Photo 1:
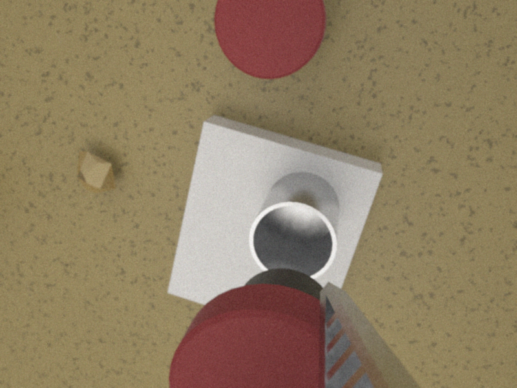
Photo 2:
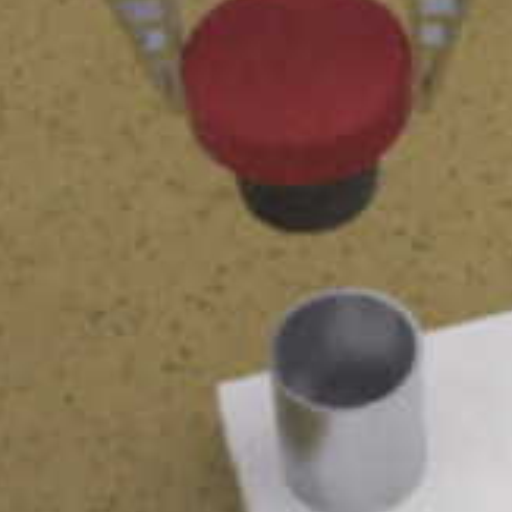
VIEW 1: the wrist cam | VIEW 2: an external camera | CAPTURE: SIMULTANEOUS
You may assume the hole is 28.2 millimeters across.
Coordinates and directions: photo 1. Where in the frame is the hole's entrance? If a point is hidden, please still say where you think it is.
x=292, y=243
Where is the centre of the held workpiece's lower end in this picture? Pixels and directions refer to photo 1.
x=284, y=312
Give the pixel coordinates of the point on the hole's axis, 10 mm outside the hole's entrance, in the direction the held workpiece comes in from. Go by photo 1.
x=288, y=255
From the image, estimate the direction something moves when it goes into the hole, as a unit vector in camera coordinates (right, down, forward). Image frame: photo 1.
[0.18, -0.32, 0.93]
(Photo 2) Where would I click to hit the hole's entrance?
x=345, y=349
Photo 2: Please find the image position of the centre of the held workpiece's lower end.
x=308, y=180
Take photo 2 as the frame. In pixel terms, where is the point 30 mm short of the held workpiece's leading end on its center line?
x=295, y=64
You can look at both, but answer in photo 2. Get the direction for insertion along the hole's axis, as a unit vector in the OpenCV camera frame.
[0.02, 0.66, 0.75]
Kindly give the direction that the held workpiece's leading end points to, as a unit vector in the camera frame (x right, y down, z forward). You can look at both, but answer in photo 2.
[0.03, 0.65, 0.76]
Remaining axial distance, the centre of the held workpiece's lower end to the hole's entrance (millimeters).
48.2 mm
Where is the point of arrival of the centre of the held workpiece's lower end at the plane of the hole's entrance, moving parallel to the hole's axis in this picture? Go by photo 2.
x=323, y=342
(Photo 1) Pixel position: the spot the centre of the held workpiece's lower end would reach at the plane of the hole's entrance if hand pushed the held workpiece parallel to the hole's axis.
x=302, y=237
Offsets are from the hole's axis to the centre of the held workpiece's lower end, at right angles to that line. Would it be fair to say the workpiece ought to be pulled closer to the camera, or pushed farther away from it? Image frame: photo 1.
pushed
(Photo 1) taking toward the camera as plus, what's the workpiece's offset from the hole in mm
+3.4 mm
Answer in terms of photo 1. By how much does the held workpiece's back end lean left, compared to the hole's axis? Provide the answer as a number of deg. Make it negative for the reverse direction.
+1
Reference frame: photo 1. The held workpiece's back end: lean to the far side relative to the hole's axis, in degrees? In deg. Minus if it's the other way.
-1
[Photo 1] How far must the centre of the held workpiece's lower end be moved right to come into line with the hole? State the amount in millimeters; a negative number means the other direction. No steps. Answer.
-2.9
